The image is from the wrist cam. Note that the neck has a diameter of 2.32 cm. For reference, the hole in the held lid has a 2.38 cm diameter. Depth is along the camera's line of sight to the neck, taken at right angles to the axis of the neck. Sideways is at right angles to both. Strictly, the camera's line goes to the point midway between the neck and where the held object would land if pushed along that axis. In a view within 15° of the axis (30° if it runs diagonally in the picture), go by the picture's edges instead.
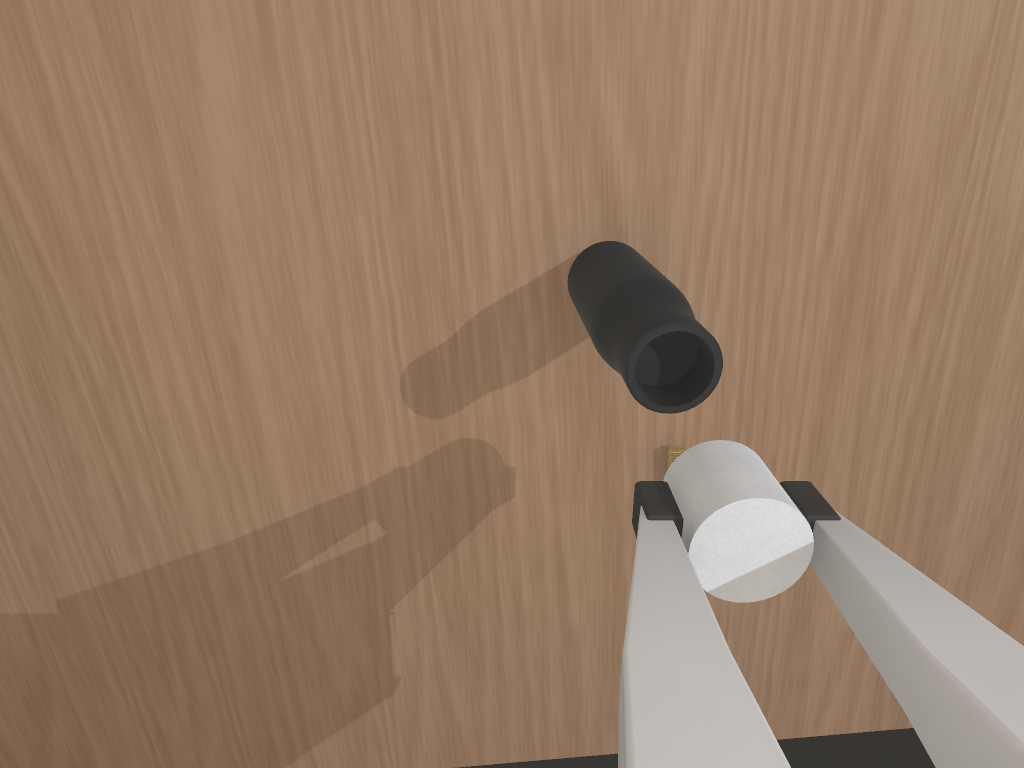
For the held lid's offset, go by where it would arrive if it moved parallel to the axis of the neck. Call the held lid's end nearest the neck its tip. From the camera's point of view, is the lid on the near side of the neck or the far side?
The far side.
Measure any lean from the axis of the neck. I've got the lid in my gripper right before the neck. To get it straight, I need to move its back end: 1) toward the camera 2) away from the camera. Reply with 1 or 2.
2
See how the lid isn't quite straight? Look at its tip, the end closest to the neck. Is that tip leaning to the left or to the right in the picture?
Right
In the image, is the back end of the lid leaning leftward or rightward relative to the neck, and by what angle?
Leftward, 2°
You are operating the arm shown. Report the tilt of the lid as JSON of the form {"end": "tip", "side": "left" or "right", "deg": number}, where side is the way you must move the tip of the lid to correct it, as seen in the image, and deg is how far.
{"end": "tip", "side": "left", "deg": 2}
